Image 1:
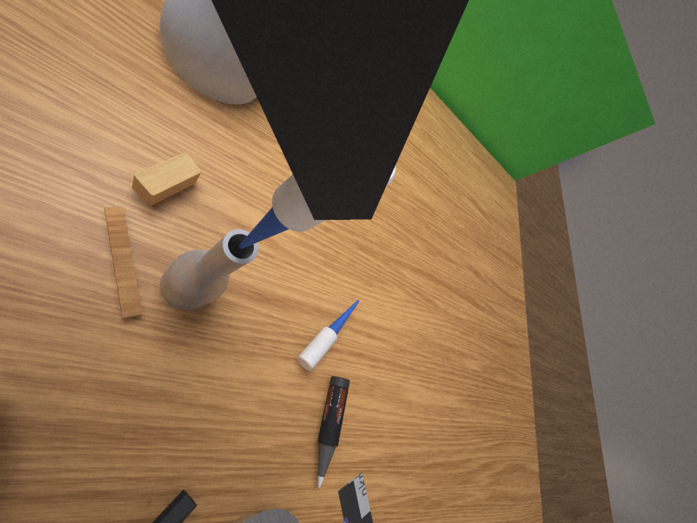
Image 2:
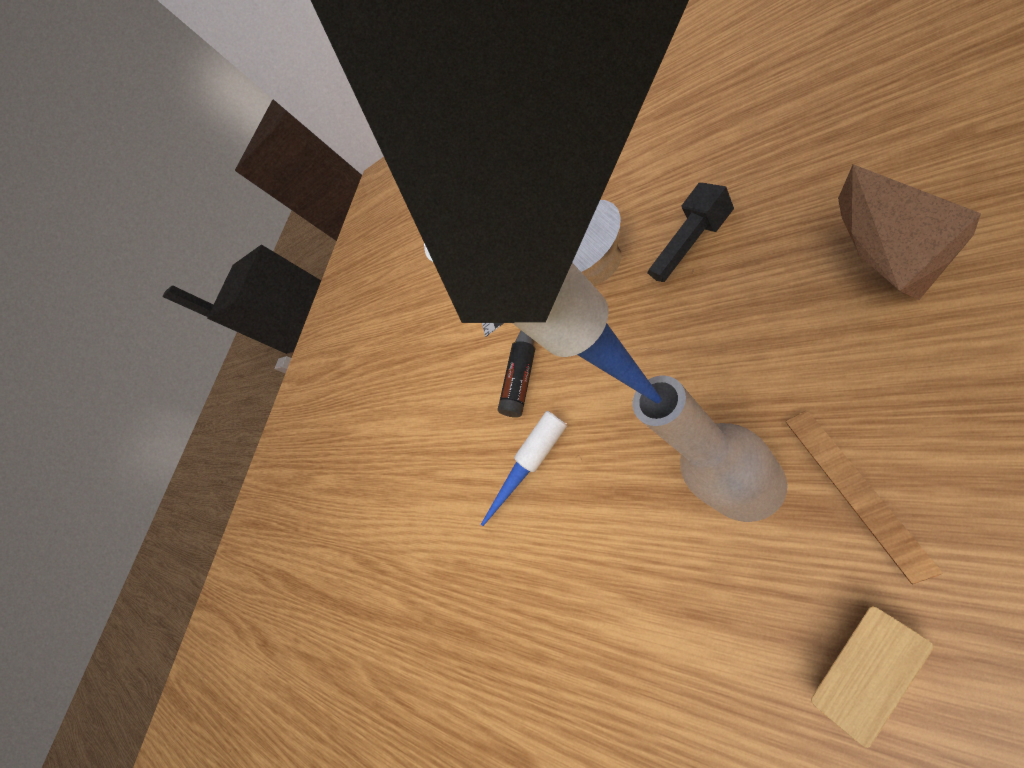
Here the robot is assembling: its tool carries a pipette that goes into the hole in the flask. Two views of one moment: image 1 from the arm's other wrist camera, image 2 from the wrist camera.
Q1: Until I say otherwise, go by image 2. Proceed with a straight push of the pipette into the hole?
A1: Yes. It's lined up and straight, so slide it straight in.
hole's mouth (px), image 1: (241, 246)
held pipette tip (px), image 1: (241, 246)
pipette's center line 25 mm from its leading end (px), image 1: (263, 230)
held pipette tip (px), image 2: (657, 399)
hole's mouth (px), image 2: (658, 400)
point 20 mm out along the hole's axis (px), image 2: (632, 375)
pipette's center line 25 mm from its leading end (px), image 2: (623, 368)
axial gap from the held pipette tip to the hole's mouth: 0 mm
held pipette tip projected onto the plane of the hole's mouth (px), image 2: (658, 400)
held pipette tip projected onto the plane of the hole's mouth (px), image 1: (241, 246)
